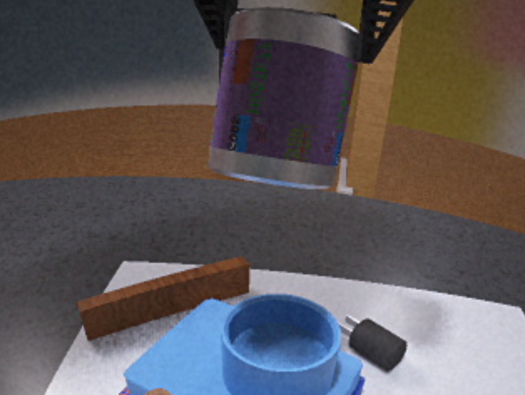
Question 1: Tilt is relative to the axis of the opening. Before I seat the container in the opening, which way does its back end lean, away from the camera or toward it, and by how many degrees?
Away from the camera, by 14 degrees.
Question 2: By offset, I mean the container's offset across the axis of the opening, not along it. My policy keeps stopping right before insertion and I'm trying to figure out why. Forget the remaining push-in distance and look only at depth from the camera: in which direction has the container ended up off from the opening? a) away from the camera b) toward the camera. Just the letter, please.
a
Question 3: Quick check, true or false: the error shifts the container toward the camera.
False
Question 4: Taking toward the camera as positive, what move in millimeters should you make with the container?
4.1 mm
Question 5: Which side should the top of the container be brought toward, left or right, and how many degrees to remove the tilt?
Left, 6°
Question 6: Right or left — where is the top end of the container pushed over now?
It is pushed over to the right.
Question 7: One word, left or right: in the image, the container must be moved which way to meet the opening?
right
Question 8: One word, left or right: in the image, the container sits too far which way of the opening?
left
